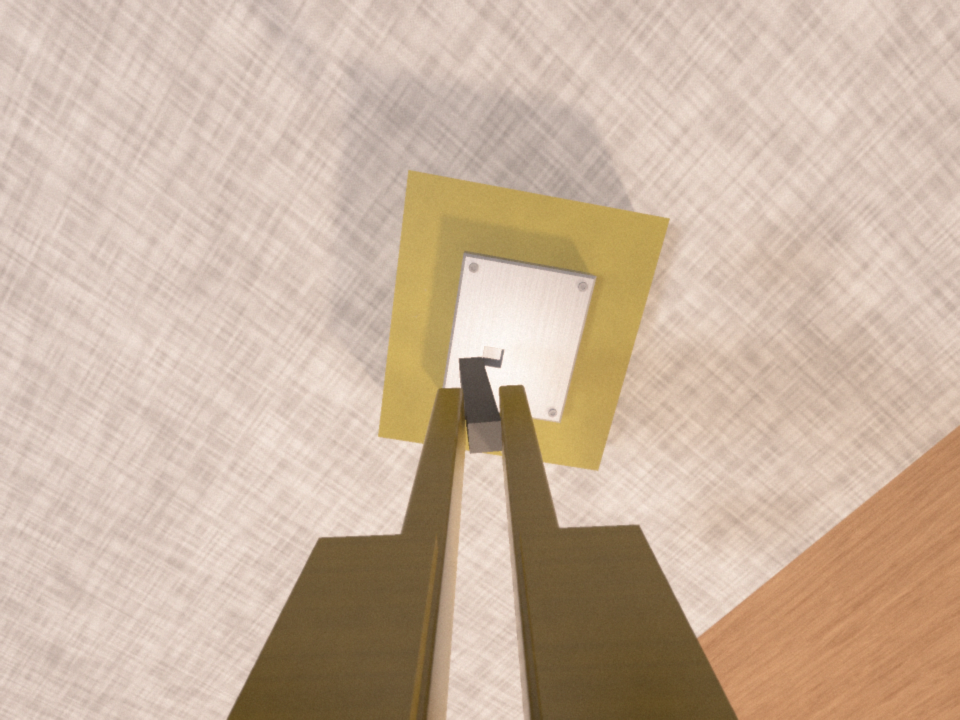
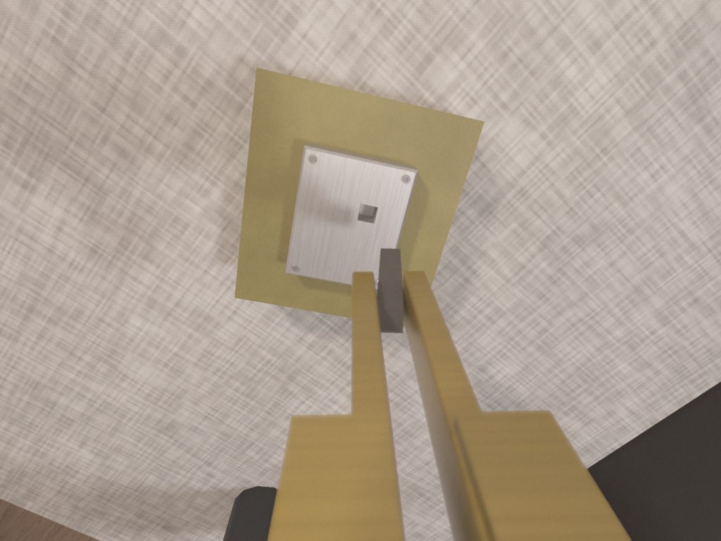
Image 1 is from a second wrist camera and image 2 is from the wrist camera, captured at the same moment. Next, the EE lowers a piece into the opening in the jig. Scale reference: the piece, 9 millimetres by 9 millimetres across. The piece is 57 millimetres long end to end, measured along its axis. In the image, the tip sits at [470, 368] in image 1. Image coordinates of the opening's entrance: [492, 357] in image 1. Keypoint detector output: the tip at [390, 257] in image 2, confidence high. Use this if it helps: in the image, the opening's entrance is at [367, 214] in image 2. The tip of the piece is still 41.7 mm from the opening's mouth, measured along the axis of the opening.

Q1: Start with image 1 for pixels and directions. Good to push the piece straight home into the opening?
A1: Not yet. Tilt the piece's back end 5° to the left, pivoting on its tip. Turn it 13° clockwise, as seen from its back end. Move the piece 9.4 mm to the right and 8.4 mm away from the viewer. Then guide it straight in.
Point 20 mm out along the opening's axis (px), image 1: [493, 370]
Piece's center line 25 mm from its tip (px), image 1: [476, 393]
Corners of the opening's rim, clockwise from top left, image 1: [484, 346], [504, 349], [500, 368], [481, 365]
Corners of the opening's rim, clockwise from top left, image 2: [361, 204], [377, 207], [373, 223], [357, 220]
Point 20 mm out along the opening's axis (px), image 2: [368, 225]
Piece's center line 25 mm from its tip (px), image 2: [390, 280]
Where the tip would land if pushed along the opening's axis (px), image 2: [383, 228]
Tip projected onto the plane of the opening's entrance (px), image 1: [472, 340]
